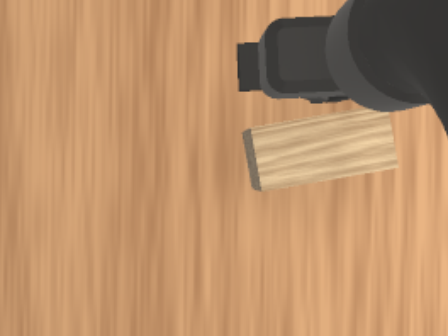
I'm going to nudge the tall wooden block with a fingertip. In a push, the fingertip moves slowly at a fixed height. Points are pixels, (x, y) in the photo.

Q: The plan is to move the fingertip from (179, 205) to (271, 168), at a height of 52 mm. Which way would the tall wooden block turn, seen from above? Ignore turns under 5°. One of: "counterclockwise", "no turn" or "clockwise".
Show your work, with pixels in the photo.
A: In the photo, it goes mostly right.
The center of mass is at (315, 148). Projected to the push's height, it's at (321, 148).
The push's line passes through the center of mass.
Pushing right, through the center of mass, slides it with almost no turn.
Answer: no turn
